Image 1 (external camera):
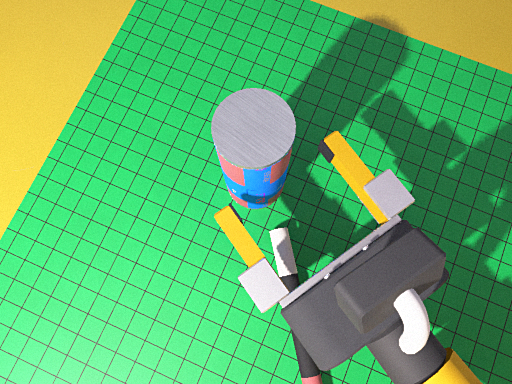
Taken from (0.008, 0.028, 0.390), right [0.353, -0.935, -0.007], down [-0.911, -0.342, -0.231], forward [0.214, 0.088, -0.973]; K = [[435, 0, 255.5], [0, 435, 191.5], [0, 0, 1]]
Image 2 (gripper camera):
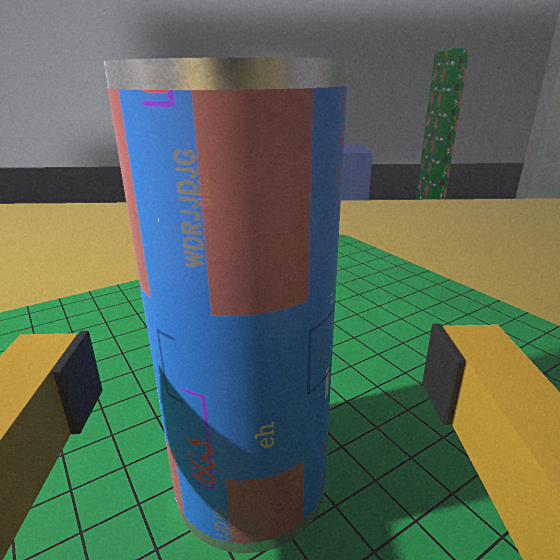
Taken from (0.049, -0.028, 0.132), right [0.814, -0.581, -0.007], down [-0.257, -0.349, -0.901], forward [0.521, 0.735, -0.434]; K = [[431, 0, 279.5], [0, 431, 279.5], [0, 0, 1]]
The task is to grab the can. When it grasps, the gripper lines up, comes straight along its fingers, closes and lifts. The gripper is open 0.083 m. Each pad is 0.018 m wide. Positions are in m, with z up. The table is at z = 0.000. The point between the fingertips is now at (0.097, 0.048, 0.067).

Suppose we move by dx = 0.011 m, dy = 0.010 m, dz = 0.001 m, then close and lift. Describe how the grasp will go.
It's held firmly, and lifts cleanly.

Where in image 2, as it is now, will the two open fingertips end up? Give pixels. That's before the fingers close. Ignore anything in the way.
(126, 326) and (420, 320)
